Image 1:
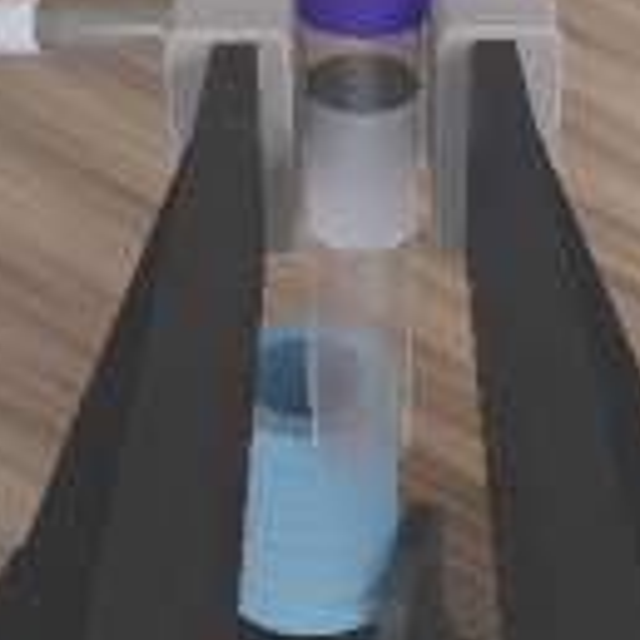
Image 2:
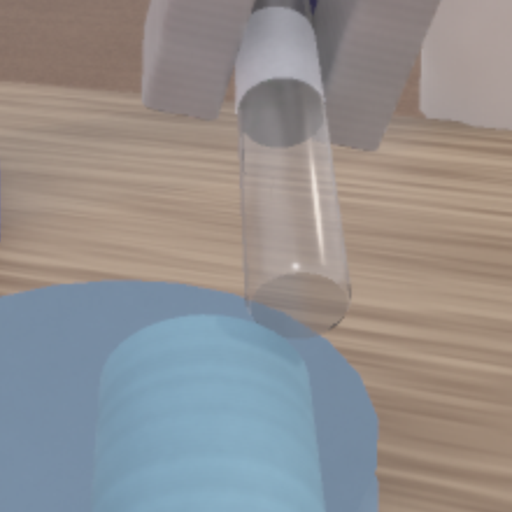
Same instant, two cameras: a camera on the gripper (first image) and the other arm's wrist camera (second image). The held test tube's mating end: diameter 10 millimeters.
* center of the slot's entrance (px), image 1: (305, 375)
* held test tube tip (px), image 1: (360, 443)
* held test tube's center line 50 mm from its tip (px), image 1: (362, 27)
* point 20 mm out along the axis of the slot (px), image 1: (301, 229)
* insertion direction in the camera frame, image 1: [0.01, 0.89, 0.46]
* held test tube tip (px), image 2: (299, 306)
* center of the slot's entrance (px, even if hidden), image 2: (204, 389)
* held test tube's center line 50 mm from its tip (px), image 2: (272, 17)
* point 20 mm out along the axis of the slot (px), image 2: (201, 250)
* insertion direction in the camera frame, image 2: [0.00, 0.58, -0.81]
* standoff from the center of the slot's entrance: 0.9 mm
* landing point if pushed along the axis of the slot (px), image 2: (299, 313)
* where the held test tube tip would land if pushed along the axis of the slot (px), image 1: (360, 449)
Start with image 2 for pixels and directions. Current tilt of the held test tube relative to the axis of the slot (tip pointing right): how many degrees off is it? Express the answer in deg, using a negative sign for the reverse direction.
-1.1
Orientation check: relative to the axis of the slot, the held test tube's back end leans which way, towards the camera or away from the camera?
towards
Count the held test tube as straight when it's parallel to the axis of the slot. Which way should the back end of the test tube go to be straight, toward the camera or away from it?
Away from the camera, by 1.8°.
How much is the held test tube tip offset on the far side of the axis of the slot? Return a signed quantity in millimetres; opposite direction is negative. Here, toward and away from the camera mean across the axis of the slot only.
-9.6
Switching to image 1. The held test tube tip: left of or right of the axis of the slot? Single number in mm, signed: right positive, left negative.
5.7
